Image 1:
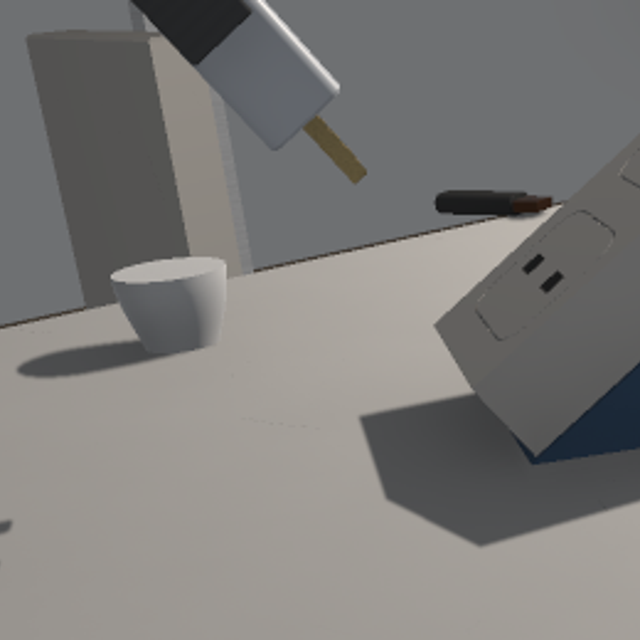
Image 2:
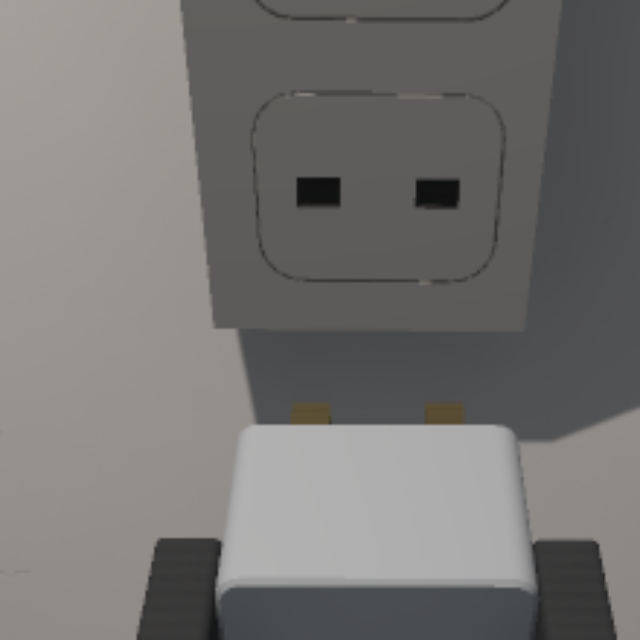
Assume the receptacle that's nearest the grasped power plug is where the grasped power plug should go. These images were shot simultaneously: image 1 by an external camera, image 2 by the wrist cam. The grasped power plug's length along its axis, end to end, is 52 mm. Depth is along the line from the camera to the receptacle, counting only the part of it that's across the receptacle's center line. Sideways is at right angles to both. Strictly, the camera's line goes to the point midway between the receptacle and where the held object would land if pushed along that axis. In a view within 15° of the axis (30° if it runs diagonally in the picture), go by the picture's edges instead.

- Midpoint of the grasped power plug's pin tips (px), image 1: (355, 170)
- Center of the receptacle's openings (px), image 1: (542, 272)
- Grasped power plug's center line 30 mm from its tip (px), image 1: (257, 62)
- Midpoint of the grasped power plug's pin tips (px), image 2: (377, 411)
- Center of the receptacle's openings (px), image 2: (378, 193)
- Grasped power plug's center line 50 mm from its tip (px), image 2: (376, 626)
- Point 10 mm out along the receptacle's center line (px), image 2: (377, 218)
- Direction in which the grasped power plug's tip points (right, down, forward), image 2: [0.00, -0.71, 0.70]
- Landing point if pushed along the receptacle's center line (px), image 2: (378, 272)
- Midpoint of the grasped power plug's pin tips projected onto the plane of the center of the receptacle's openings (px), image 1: (492, 319)
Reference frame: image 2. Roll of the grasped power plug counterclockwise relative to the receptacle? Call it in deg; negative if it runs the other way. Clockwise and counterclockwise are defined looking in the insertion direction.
0
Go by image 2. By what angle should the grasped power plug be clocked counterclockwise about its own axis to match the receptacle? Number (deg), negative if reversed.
0
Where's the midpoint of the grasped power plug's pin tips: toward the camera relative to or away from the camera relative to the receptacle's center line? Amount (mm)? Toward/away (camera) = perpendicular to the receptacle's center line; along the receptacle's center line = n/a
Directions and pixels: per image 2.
Away, 16 mm
